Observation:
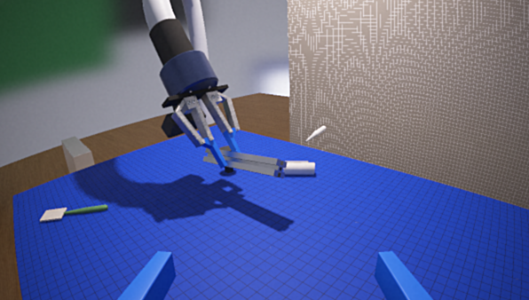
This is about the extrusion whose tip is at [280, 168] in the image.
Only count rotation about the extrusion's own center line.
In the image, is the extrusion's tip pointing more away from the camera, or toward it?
toward
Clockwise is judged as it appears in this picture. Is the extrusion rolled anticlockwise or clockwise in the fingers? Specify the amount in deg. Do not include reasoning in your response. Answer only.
clockwise, 30°
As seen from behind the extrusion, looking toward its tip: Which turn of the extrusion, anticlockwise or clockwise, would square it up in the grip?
clockwise
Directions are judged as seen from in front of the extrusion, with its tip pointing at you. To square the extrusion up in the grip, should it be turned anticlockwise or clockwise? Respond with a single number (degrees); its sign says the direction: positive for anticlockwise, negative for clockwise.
30
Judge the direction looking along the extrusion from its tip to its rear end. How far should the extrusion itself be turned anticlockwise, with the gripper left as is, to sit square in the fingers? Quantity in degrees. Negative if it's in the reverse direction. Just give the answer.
30
